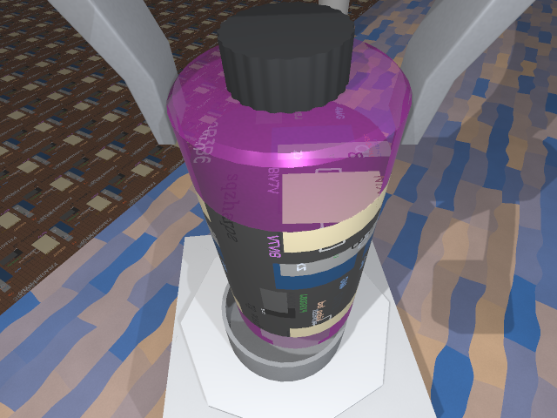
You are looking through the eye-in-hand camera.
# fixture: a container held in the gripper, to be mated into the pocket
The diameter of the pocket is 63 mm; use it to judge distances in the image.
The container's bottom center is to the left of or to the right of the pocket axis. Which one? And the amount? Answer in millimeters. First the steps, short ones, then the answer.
Bottom at (294, 289), pocket at (284, 300)
Gap along the axis ≈ 4.8 mm
Pushed straight in, it lands at (294, 294)
Its miss has a component of 9.1 px to the right
Scale that way ≈ 1.86 px/mm
Offset = 9.1 / 1.86 = 4.9 mm
Answer: 4.9 mm right
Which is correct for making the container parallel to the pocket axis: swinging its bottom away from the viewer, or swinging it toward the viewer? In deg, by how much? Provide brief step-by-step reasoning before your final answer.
If it were straight, the container would be seen about 29° from end-on
It's seen about 26° from end-on
Its tail end leans 29 - 26 = 3° toward the viewer, so its bottom points away from the viewer
Answer: 3 deg toward
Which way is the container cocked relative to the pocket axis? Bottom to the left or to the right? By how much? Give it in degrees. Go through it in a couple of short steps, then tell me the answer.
Bottom at (294, 289)
50 mm back along its center line: (292, 235)
If it were straight, that would be at (296, 229)
The difference has a component of 4.4 px to the left
At about 2.41 px/mm, that's 4.4 / 2.41 = 1.8 mm
Its tail end leans asin(1.8 / 50) = 2° that way, so its bottom points to the right
Answer: 2 deg right
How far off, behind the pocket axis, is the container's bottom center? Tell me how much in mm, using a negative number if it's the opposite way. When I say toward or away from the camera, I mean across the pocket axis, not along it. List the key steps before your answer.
Bottom at (294, 289), pocket at (284, 300)
Gap along the axis ≈ 4.8 mm
Pushed straight in, it lands at (294, 294)
Its miss has a component of 6.7 px away from the viewer
Scale that way ≈ 1.7 px/mm
Offset = 6.7 / 1.7 = 3.9 mm
Answer: 3.9
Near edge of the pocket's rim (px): (282, 362)
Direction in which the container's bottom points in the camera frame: [0.05, 0.63, 0.77]
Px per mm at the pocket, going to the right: 1.9
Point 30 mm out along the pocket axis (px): (284, 270)
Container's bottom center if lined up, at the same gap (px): (284, 296)
